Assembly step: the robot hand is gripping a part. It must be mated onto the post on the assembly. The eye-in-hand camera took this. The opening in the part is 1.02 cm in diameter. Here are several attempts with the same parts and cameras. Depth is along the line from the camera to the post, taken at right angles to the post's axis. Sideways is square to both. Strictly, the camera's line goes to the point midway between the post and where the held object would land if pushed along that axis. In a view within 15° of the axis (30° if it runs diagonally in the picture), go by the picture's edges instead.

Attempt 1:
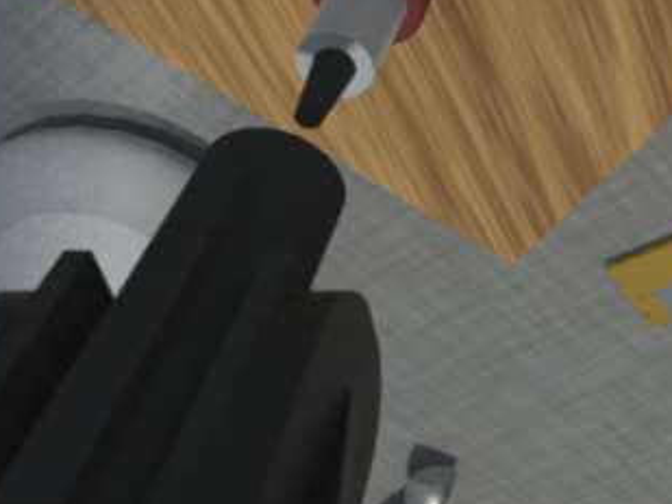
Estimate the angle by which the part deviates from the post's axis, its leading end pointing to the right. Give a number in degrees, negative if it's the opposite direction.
0
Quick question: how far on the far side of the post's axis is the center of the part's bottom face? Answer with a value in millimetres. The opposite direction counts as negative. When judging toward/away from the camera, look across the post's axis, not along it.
0.0
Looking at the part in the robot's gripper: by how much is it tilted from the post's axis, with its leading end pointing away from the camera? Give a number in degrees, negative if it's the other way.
0

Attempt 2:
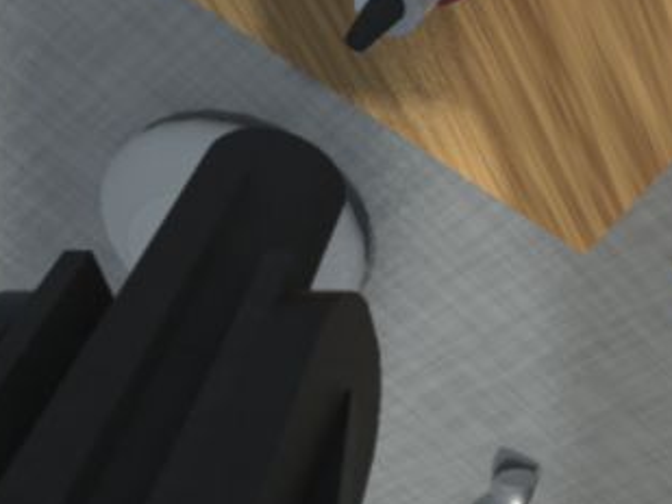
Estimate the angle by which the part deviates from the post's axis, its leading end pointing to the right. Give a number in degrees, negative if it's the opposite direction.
-8

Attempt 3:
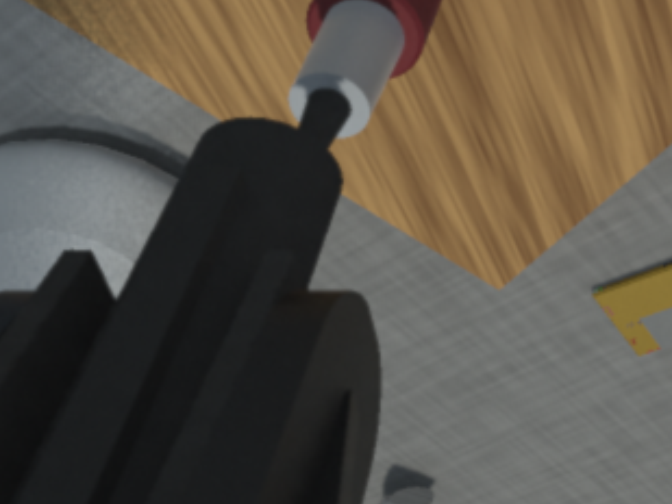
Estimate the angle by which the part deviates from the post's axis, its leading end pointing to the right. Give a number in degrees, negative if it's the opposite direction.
-3
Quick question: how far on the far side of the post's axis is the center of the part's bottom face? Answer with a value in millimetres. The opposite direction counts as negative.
-2.6
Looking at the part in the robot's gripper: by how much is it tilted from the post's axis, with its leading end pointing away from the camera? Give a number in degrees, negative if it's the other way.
-6

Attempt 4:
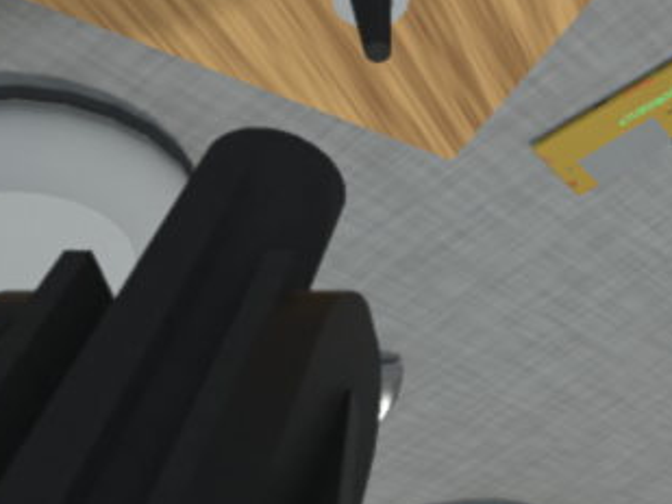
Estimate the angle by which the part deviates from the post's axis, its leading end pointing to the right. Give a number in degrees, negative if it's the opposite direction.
17
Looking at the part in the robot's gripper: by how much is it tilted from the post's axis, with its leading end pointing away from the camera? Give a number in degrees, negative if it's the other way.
6

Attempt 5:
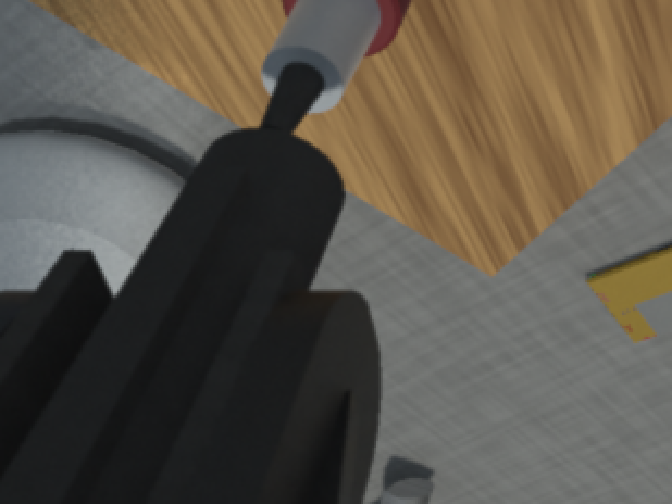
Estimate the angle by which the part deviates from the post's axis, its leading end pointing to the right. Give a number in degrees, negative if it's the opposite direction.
0
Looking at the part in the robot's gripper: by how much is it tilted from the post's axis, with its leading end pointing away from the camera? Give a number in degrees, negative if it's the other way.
0

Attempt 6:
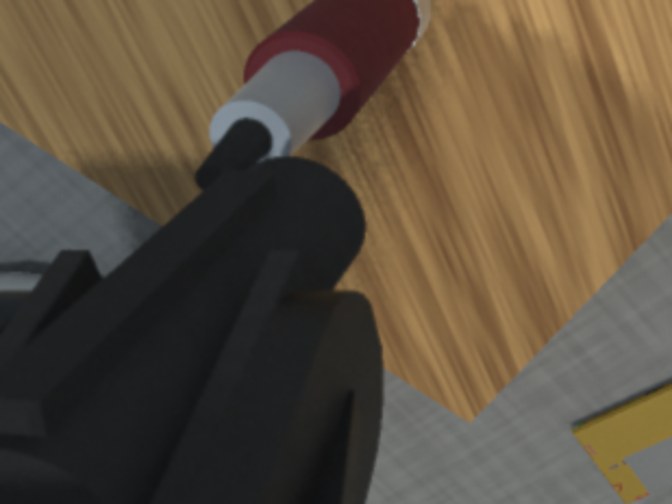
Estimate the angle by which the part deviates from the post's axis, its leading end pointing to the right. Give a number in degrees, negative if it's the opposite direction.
3

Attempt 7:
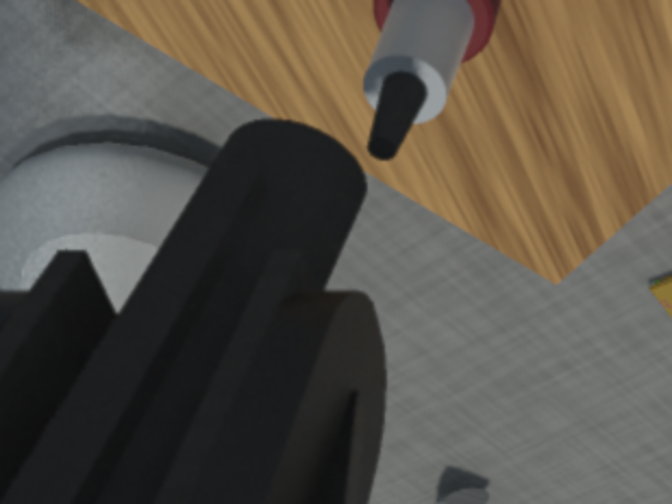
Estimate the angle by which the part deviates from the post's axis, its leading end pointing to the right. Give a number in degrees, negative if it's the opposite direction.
2
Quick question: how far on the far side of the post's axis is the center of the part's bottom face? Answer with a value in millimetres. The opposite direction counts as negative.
3.8
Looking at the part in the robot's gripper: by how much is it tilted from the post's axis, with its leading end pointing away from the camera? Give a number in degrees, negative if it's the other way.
-7

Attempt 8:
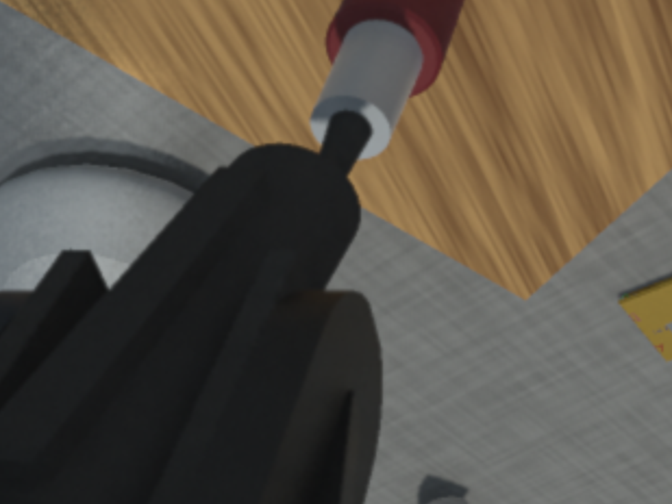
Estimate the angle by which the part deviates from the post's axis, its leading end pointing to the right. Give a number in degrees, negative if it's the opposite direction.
6
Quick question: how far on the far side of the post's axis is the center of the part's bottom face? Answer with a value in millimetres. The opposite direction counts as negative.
-0.5
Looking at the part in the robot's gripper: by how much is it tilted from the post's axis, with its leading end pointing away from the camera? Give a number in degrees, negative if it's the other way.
6
